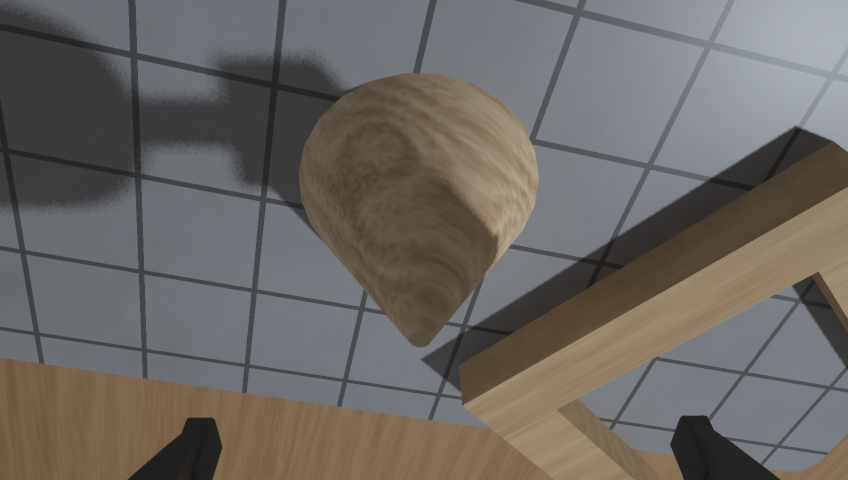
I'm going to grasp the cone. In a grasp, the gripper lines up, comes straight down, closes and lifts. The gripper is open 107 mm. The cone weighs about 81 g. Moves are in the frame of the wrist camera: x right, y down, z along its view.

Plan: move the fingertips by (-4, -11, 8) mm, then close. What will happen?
The fingers miss it, and close on air.

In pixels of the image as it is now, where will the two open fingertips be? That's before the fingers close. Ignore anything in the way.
(213, 375) and (644, 374)

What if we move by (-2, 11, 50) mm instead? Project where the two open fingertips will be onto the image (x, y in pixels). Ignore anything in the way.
(266, 416) and (604, 414)

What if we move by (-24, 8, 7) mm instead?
(133, 453) and (567, 451)

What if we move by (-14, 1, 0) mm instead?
(158, 436) and (613, 434)

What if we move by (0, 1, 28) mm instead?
(252, 405) and (633, 403)

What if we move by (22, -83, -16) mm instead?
(298, 58) and (807, 60)

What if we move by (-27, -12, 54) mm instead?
(193, 342) and (523, 341)
